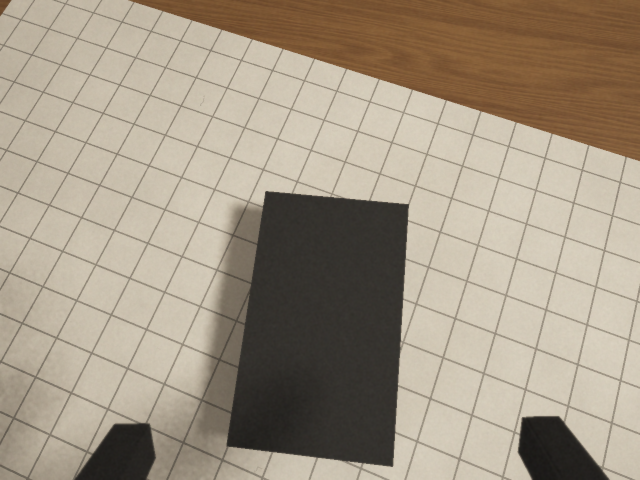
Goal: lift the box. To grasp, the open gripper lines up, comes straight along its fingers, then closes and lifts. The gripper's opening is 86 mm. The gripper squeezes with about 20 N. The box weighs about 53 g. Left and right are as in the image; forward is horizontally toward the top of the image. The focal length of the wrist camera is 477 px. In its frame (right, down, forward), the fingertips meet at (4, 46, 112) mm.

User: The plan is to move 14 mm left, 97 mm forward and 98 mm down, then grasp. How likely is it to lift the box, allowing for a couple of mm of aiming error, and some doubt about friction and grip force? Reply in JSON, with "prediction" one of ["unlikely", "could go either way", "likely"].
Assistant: {"prediction": "unlikely"}

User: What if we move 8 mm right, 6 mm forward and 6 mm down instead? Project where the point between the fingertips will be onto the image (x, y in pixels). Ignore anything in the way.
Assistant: (368, 409)

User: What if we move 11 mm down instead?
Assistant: (334, 433)

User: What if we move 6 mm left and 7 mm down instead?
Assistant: (311, 434)

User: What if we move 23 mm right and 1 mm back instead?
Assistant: (434, 440)

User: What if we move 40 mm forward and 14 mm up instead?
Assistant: (333, 257)

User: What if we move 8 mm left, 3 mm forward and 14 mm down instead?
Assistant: (303, 419)
